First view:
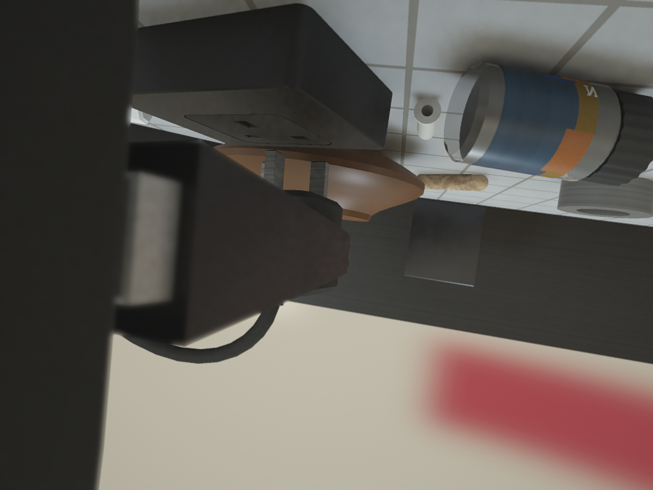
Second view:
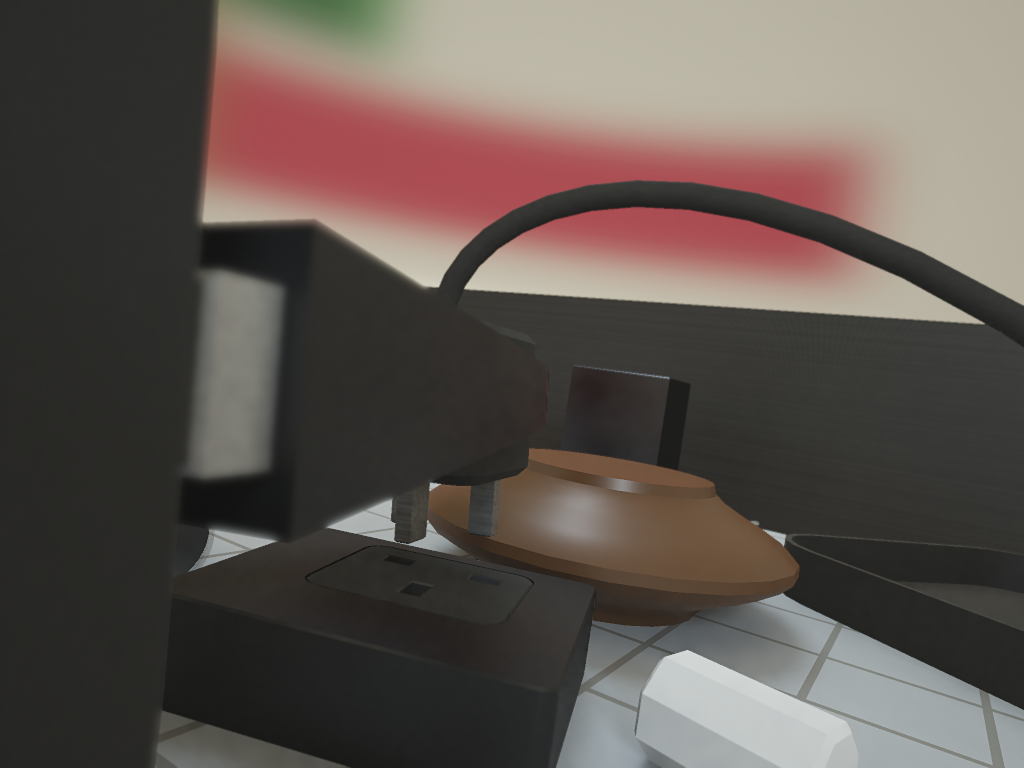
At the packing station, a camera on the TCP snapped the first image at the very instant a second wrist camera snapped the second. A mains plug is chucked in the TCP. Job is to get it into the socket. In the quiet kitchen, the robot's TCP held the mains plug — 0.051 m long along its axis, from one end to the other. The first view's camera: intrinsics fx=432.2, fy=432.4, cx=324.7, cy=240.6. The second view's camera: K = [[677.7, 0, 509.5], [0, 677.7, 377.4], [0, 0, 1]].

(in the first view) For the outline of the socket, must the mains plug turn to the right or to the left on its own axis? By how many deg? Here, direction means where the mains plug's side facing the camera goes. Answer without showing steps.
8° left
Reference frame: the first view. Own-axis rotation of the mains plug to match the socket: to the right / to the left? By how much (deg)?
8° left
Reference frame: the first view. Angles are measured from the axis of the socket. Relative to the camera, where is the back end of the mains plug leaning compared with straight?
Toward the camera
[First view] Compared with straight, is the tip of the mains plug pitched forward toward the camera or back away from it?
The tip is pitched back away from the camera.
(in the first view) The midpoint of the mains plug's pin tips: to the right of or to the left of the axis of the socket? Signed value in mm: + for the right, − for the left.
10.4
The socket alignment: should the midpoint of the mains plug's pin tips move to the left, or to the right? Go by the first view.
Left
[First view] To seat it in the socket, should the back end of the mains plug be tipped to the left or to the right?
left
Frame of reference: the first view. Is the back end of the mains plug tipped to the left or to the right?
right
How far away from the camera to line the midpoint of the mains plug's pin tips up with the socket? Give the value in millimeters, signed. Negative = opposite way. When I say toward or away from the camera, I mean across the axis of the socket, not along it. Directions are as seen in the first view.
-4.8
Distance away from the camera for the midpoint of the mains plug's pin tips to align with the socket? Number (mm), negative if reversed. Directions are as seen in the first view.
-4.8
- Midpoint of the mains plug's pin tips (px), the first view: (284, 156)
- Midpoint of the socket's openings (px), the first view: (260, 130)
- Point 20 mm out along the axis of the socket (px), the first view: (252, 184)
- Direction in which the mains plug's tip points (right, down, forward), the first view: [0.07, -1.00, 0.02]
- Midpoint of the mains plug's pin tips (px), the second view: (425, 535)
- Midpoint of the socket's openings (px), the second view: (427, 579)
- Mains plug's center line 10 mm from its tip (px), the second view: (428, 493)
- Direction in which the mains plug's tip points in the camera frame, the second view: [-0.07, 1.00, -0.02]
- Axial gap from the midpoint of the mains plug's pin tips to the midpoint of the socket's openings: 7.2 mm
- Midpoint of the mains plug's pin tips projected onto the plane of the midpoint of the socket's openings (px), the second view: (420, 564)
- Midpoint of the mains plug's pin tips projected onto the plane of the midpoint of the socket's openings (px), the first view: (287, 138)
